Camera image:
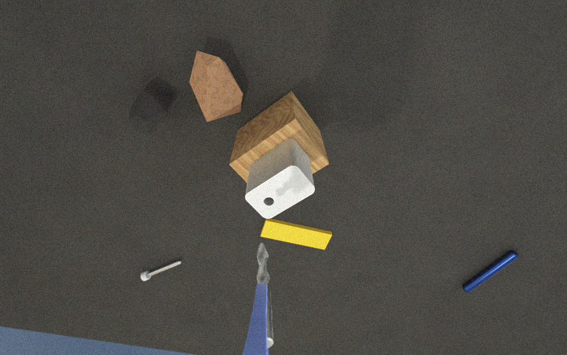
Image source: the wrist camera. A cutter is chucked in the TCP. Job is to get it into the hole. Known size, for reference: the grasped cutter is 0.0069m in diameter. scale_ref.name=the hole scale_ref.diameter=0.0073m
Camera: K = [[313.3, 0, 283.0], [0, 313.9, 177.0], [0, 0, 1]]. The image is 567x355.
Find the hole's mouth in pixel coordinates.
(268, 201)

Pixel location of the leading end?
(262, 247)

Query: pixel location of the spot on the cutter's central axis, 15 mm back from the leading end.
(263, 264)

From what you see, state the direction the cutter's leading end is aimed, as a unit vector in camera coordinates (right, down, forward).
[-0.08, -0.44, 0.89]

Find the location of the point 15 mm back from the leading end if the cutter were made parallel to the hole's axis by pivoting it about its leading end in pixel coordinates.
(261, 266)

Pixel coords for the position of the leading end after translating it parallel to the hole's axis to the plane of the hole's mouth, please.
(264, 201)

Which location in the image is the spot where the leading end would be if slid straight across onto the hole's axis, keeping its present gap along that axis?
(267, 247)

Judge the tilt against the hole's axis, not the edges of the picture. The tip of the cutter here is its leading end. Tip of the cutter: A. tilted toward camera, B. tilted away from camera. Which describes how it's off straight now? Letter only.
B

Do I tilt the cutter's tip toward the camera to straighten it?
Yes.

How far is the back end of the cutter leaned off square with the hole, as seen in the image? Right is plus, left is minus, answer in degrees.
3°
